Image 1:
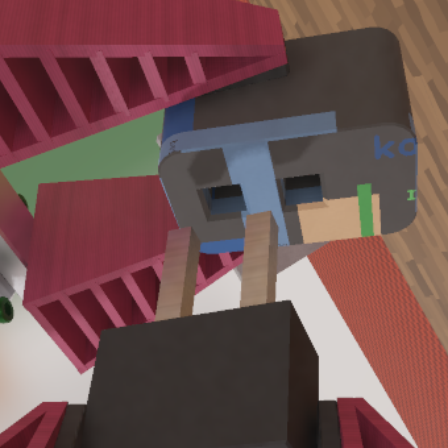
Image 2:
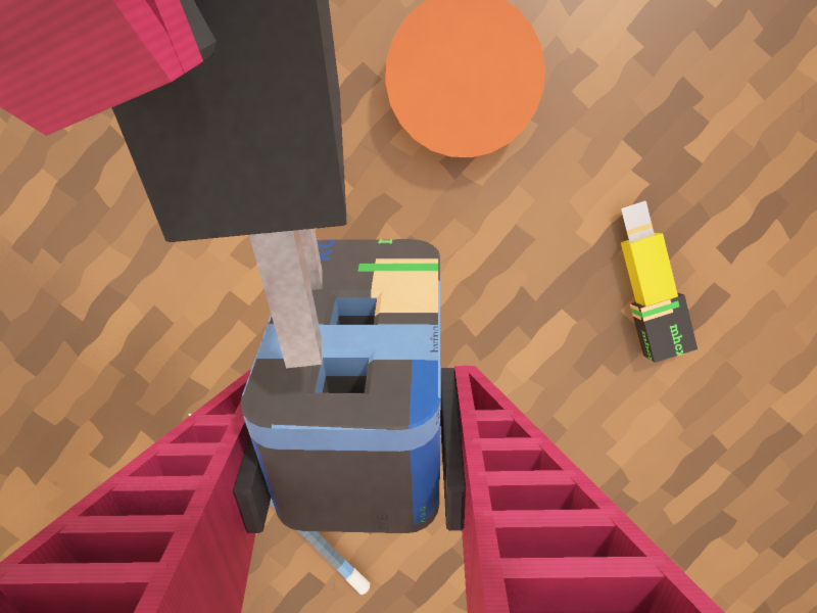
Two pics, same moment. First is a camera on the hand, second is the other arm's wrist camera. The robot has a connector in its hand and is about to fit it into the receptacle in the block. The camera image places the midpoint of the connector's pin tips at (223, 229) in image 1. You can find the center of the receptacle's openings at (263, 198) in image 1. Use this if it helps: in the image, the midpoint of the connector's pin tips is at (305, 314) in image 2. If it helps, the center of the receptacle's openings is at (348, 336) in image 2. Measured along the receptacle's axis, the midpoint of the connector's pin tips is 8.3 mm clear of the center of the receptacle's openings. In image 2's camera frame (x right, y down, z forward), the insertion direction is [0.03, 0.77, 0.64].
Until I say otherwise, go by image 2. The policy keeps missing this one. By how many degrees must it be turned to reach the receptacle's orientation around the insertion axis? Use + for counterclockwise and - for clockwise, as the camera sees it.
-8.7°
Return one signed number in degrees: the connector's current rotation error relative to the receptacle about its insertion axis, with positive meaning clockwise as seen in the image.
-8.7
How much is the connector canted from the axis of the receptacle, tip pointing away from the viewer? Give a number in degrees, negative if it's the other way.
2.4
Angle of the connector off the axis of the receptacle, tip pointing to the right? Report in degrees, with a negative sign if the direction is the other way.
1.0
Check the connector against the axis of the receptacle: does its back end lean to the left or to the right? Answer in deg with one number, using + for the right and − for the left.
-1.0
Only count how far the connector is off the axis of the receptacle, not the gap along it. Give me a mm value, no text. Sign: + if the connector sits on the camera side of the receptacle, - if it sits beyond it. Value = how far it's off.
4.3
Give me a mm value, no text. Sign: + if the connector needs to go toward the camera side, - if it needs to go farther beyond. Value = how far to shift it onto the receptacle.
-4.3
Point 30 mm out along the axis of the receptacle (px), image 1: (264, 366)
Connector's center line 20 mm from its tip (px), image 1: (211, 346)
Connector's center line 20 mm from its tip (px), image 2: (268, 149)
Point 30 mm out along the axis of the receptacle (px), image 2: (316, 104)
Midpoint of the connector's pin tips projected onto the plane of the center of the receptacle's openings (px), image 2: (316, 366)
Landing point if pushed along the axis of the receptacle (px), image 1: (224, 187)
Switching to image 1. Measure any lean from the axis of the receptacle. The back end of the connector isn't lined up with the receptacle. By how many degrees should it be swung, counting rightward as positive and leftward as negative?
+2.6°
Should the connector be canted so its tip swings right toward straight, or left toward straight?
Left
